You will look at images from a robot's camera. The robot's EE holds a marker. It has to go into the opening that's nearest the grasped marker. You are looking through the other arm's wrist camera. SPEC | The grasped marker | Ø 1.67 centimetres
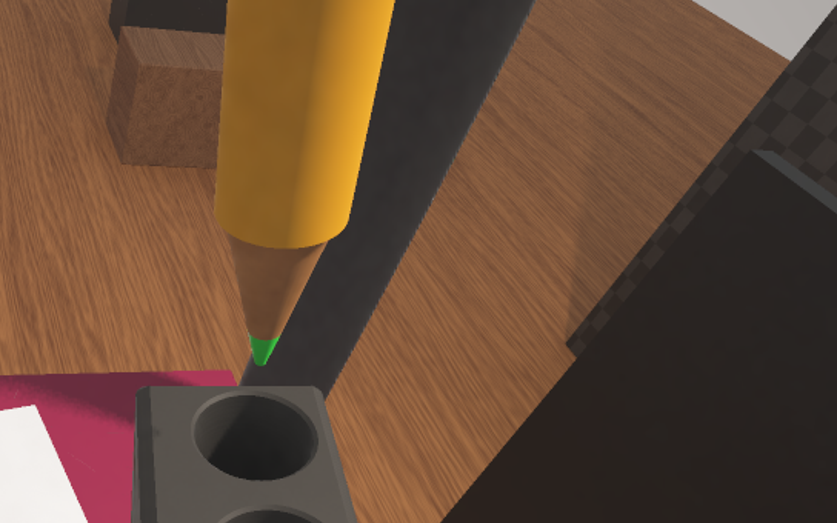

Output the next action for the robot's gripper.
Tilt the marker's back end 2° right, pivoting on its leading end. Move the marker 1.2 mm right and 2.2 mm away from the camera. Then guide it straight in.
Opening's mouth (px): [253, 433]
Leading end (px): [260, 362]
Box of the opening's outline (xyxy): [194, 393, 314, 478]
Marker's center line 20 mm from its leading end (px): [275, 247]
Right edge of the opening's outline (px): [314, 444]
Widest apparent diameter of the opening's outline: 121 px
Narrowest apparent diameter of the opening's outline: 84 px

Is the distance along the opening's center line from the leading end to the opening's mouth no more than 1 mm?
No
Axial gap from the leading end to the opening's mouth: 17.3 mm
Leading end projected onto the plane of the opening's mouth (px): [244, 440]
